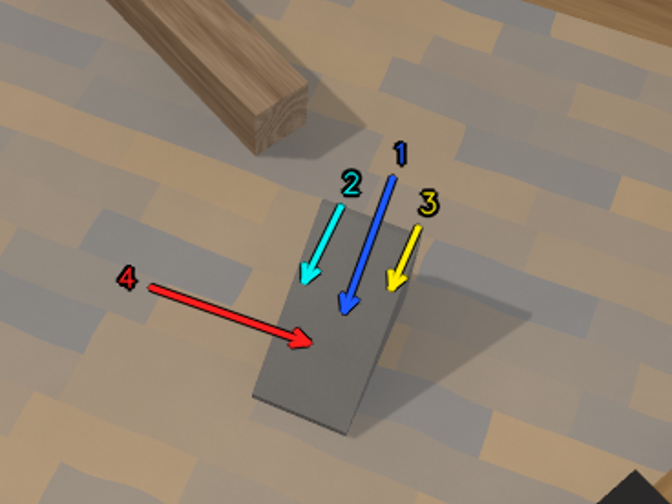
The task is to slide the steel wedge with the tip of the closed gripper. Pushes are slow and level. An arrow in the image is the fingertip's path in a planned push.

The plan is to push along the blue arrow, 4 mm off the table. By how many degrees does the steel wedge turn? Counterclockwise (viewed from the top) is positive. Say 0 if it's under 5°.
0
